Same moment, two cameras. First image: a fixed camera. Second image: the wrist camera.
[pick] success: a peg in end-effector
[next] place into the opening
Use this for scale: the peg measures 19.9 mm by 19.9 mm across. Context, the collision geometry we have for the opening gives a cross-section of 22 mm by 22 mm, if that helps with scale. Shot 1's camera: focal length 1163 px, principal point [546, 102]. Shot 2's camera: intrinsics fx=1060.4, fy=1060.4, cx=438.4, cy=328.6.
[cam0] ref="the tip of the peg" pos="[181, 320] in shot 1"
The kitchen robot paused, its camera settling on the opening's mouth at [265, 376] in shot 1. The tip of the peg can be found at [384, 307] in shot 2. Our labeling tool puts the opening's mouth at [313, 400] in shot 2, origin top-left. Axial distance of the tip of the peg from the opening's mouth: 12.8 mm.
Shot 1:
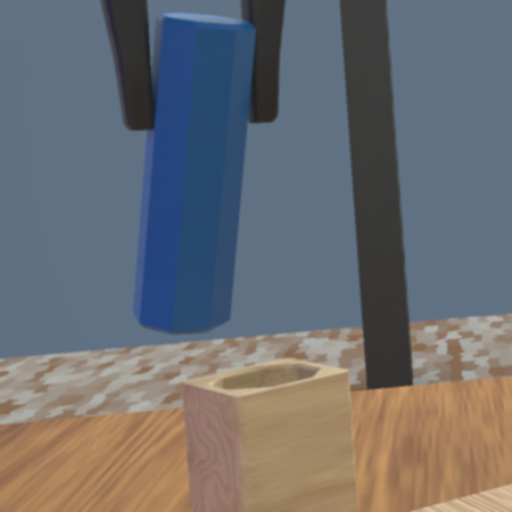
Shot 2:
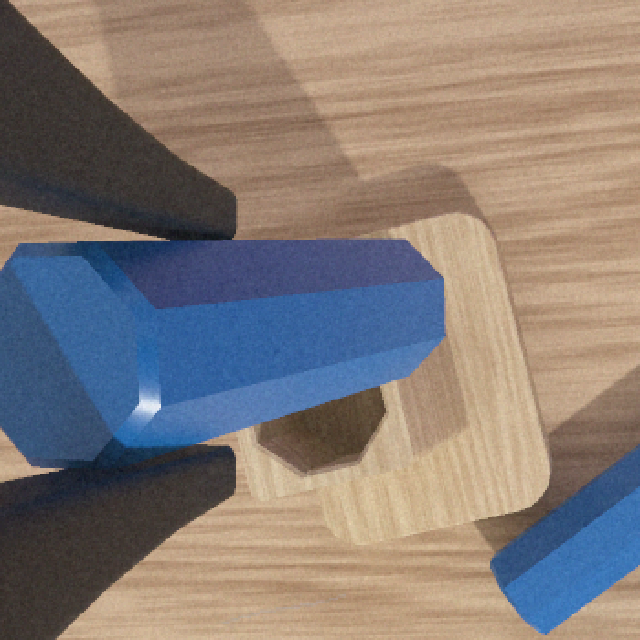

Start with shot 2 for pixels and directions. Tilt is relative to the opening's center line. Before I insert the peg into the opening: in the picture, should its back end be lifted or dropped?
Lifted

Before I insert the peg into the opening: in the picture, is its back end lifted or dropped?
Dropped

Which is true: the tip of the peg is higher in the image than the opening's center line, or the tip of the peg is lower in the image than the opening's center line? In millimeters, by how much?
higher, 14.4 mm

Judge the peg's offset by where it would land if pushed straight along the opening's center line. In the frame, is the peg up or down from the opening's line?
It's up from the line in the frame.

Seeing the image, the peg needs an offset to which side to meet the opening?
The left

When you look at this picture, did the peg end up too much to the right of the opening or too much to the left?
right
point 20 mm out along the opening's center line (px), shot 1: [258, 286]
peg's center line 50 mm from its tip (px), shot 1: [199, 104]
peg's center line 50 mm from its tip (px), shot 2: [184, 338]
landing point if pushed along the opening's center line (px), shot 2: [401, 310]
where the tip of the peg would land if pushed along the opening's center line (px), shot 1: [185, 376]

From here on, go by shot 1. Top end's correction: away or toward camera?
away

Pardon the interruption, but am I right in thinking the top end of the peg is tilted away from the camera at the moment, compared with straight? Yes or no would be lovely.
No

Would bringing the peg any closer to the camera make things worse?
No

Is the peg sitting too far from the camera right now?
Yes
